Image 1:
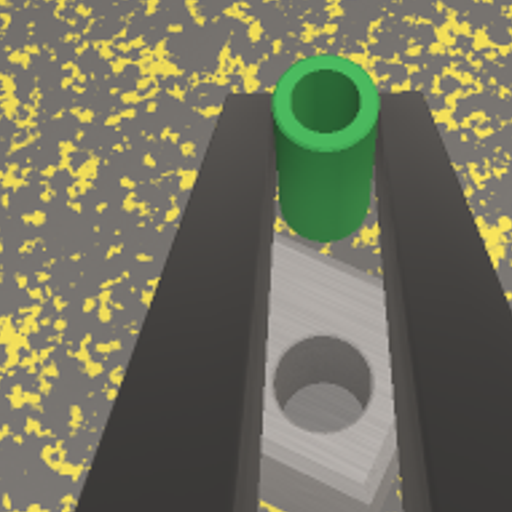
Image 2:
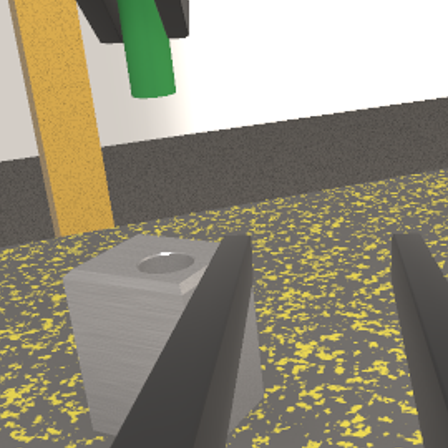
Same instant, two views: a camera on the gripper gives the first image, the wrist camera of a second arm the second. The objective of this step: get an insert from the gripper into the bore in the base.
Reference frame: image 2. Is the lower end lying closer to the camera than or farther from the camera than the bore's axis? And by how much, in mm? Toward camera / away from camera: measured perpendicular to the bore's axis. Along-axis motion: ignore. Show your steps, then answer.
Image 2: lower end at [154, 93], bore at [166, 262]
Image 1: lower end at [324, 199], bore at [322, 382]
Let g be the gap along the axis, d the offset away from image 2's camera, and s the offset to the right in image 2
s ≈ 2.9 mm
In image 2 it looks 41.0 mm out along the axis: 0.94 g + 0.34 d = 41.0
In image 1 it looks 21.6 mm out along the axis: 0.25 g + 0.95 d + 0.2 s = 21.6
Solving: g = 39.4 mm, d = 11.8 mm
=> 11.8 mm farther
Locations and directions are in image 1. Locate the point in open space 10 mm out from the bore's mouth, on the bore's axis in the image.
[322, 363]
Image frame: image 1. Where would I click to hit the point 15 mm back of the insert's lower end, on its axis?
[324, 152]
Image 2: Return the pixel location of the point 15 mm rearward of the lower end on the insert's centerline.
[145, 29]
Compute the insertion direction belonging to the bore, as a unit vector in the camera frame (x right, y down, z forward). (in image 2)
[0.07, 0.93, 0.37]
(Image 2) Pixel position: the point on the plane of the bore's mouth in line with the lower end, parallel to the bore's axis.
[175, 245]
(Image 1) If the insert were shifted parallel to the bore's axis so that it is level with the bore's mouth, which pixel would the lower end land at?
[324, 300]
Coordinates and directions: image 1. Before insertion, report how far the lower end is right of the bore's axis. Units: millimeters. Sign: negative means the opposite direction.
0.3
